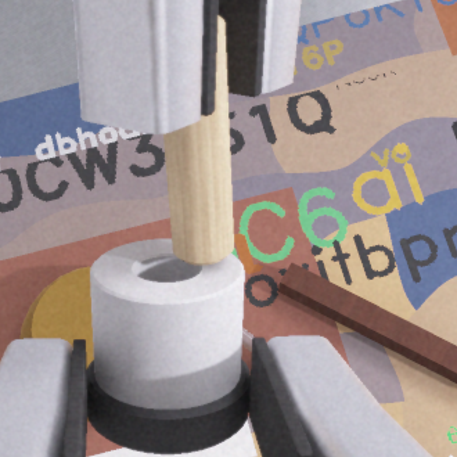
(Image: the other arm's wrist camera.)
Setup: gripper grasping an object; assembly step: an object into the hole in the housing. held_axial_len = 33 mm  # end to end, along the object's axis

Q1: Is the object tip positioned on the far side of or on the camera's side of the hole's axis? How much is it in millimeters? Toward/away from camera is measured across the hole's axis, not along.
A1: Far side, 2 mm
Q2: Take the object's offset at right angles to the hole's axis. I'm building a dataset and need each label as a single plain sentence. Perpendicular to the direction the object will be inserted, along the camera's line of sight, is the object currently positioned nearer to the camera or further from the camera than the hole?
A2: It is positioned further from the camera.
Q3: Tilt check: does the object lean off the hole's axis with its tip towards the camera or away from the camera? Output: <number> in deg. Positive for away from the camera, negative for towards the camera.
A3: 6
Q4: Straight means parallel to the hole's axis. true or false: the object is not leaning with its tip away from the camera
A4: false
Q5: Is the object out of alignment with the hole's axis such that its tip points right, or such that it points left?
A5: Right
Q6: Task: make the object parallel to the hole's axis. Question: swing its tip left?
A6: Yes
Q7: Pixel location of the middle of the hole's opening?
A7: x=166, y=267
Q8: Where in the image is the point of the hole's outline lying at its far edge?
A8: x=167, y=254
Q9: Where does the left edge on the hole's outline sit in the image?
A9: x=134, y=267
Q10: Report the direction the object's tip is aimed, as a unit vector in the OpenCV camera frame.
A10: [0.10, 0.80, 0.59]
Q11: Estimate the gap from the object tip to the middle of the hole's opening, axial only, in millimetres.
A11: 1 mm
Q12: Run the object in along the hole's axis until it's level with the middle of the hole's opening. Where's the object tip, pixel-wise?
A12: x=203, y=260
